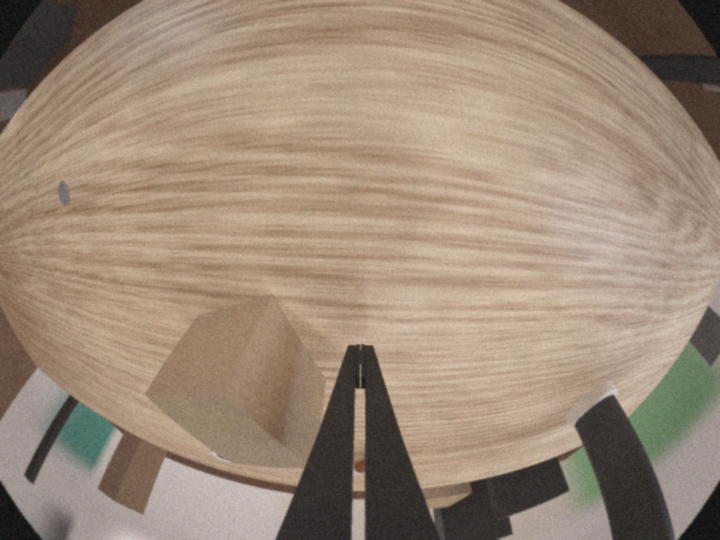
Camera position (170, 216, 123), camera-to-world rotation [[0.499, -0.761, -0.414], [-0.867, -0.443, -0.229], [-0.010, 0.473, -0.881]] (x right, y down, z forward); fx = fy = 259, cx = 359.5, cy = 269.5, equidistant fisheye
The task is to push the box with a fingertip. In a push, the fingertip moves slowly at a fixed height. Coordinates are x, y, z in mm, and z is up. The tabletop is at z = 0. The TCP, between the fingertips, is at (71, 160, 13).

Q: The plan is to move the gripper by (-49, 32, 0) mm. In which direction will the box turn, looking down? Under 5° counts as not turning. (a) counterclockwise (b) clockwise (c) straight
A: b

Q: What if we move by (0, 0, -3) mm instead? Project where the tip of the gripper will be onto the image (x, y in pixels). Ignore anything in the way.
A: (360, 347)

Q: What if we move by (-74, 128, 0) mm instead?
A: (163, 334)

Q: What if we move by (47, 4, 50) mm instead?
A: (415, 367)

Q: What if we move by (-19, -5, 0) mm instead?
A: (352, 370)

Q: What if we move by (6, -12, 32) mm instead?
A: (386, 395)

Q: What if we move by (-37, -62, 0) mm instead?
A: (405, 404)
